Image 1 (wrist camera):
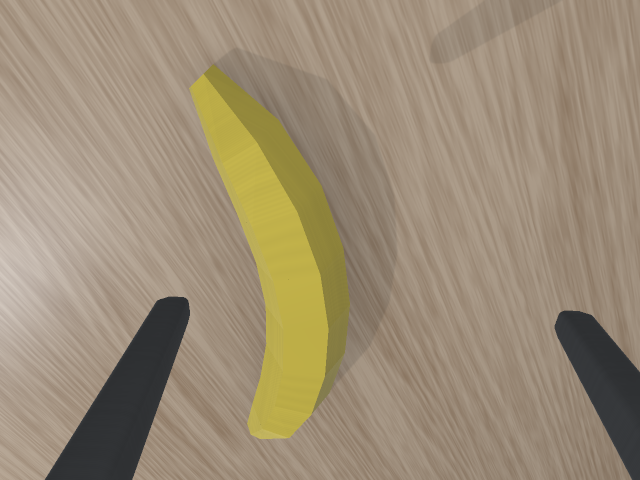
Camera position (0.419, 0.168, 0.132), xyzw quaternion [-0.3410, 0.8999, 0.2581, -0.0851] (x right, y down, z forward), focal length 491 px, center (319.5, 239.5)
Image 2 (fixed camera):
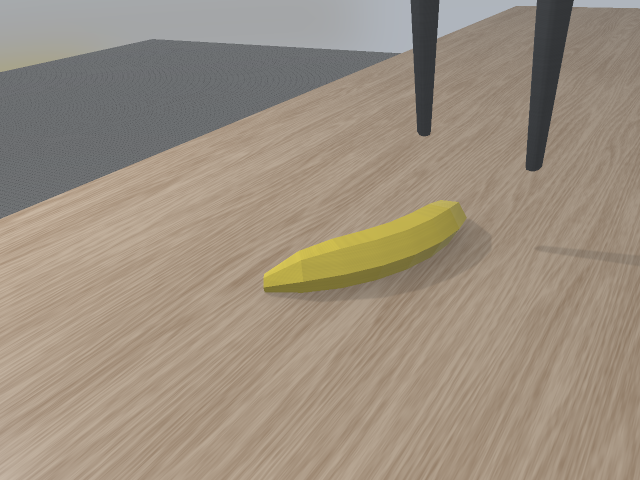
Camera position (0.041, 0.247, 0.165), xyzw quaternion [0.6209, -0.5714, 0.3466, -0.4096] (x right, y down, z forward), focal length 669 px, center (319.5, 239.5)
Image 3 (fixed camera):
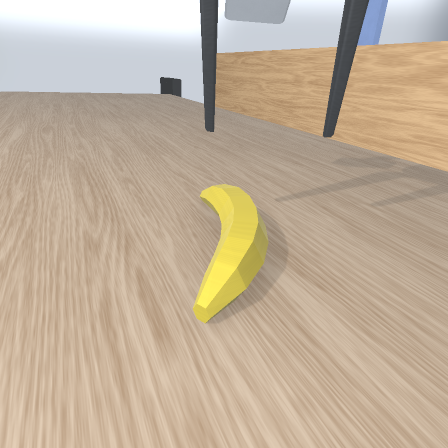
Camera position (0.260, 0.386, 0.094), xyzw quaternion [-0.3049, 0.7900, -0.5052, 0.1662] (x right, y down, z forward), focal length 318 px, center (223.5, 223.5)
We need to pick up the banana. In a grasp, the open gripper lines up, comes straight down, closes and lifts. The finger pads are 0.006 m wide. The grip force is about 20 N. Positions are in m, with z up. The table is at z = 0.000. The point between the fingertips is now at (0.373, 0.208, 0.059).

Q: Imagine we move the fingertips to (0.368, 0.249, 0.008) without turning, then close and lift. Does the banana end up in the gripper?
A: Yes
